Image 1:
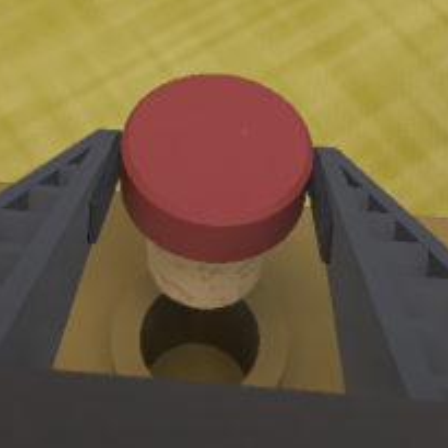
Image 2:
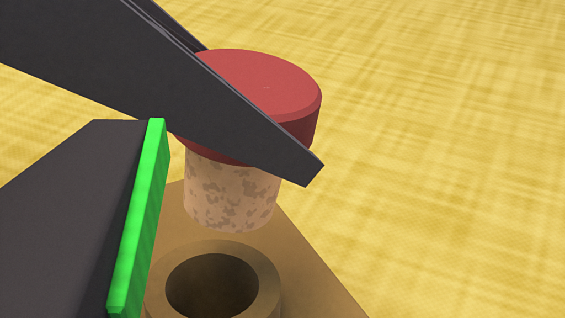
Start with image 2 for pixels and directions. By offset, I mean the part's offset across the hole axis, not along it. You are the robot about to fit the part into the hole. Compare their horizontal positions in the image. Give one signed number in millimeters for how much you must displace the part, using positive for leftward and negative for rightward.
+4.1 mm

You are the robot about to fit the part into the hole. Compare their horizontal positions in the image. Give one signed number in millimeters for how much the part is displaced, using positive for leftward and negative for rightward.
-4.1 mm

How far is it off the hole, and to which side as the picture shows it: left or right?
4.1 mm to the right

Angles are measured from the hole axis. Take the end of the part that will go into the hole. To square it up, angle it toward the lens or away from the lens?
Away from the lens

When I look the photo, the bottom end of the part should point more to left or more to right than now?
right

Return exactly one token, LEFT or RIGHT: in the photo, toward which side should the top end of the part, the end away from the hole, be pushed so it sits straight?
LEFT

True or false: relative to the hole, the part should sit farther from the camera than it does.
False

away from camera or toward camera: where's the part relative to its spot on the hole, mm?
away from camera, 1.8 mm
